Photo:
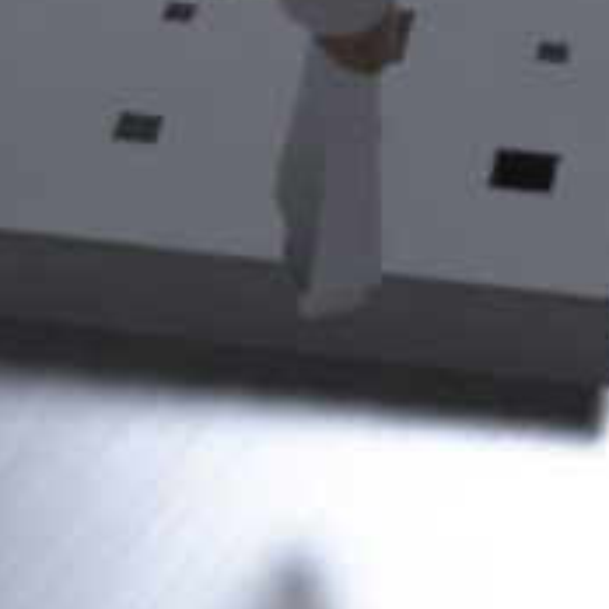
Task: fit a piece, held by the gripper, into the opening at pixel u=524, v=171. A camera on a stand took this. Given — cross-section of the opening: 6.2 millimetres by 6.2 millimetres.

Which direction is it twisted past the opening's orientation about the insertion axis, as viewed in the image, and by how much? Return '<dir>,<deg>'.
counterclockwise,26
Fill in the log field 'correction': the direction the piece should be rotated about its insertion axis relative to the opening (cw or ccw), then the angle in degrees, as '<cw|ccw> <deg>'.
cw 26
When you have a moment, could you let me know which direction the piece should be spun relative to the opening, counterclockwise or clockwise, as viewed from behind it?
Clockwise
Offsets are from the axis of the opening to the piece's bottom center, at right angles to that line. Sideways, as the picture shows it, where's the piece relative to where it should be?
Too far left
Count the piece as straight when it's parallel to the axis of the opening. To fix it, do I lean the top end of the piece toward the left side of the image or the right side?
Left side
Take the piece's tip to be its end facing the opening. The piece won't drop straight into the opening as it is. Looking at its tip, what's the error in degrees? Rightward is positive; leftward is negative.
-5°
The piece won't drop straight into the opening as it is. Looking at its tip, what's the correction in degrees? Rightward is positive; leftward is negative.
+5°
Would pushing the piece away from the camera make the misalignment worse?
No
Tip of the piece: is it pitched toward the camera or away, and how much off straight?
Away, 7°
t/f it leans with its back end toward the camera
true
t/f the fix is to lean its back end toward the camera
false
